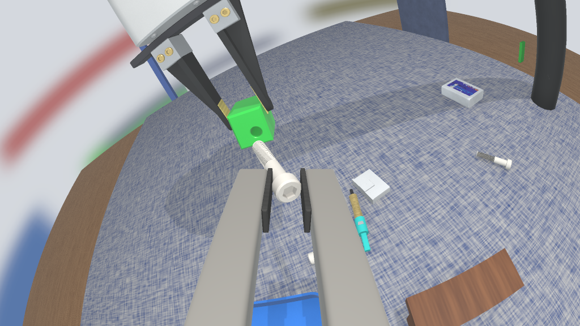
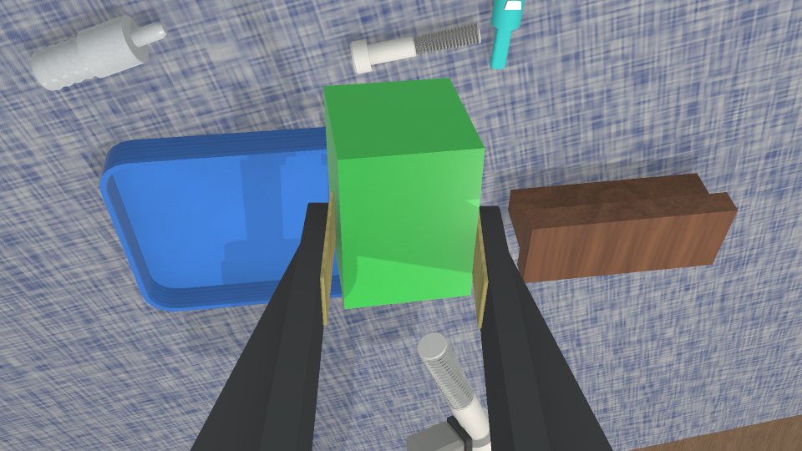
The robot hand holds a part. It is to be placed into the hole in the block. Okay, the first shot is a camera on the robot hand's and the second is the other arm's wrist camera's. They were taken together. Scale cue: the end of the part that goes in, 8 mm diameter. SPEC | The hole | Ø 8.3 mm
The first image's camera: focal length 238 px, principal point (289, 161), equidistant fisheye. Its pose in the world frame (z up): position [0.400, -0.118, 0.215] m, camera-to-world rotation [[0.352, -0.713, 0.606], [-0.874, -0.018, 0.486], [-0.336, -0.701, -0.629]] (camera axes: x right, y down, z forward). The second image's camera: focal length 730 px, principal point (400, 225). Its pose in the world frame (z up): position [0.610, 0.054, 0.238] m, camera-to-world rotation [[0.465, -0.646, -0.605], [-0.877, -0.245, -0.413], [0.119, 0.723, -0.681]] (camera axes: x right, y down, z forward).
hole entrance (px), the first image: (256, 132)
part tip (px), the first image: (258, 146)
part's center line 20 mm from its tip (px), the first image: (268, 161)
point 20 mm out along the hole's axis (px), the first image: (252, 145)
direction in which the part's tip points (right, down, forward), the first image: [-0.38, -0.46, 0.80]
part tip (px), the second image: (431, 345)
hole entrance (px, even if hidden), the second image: (409, 251)
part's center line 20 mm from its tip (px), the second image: (454, 386)
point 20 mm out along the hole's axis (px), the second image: (408, 316)
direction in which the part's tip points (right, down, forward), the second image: [-0.33, -0.66, -0.68]
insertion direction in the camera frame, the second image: [0.01, -0.80, -0.61]
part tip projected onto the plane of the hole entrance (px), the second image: (436, 255)
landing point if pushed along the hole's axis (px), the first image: (262, 127)

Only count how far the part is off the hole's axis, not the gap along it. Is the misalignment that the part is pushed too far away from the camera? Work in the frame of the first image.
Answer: No

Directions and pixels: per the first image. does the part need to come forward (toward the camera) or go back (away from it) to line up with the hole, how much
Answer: back, 5 mm

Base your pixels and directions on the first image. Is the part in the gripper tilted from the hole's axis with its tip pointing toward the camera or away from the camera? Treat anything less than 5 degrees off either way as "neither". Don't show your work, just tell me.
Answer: away

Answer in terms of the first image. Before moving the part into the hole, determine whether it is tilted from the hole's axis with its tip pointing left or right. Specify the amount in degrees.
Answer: 20 degrees left

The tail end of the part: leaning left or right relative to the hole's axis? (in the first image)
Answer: right
